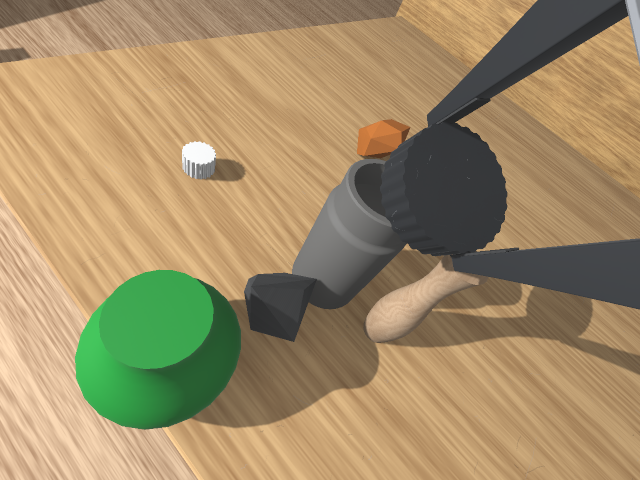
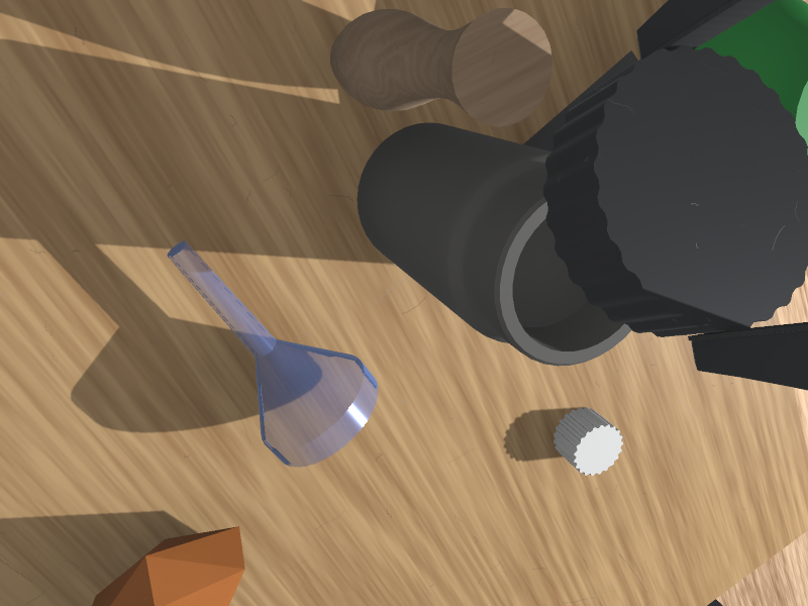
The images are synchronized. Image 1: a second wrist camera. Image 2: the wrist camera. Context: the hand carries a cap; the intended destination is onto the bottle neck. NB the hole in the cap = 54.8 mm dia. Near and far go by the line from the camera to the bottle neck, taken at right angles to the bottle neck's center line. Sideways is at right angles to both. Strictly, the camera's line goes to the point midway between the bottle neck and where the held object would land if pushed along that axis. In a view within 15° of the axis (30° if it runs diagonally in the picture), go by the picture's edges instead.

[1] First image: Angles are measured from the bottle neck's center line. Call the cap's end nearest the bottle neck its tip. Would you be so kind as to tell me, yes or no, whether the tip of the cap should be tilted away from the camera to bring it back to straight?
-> No
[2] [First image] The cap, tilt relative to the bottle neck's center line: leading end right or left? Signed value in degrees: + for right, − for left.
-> -19
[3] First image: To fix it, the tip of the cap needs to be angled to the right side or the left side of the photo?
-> It needs to be angled to the right side.
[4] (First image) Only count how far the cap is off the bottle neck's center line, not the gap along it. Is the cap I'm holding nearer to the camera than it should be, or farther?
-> It's nearer than it should be.
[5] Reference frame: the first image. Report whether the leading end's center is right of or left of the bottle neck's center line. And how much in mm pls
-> 19.8 mm right
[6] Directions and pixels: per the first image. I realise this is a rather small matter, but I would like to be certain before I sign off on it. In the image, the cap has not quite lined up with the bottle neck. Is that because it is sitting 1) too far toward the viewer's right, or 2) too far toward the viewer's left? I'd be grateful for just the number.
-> 1
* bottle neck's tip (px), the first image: (388, 190)
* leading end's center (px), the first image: (432, 195)
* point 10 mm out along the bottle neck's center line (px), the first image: (397, 178)
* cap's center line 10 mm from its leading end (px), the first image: (446, 190)
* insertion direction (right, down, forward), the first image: [-0.31, 0.54, 0.78]
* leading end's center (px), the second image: (655, 206)
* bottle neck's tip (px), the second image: (584, 277)
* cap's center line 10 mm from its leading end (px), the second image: (688, 194)
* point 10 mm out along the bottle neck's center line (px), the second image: (606, 288)
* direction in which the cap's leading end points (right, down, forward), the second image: [-0.37, 0.12, 0.92]
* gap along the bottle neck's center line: 24.2 mm
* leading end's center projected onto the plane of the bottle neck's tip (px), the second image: (593, 187)
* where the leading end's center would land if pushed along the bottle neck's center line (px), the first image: (406, 224)
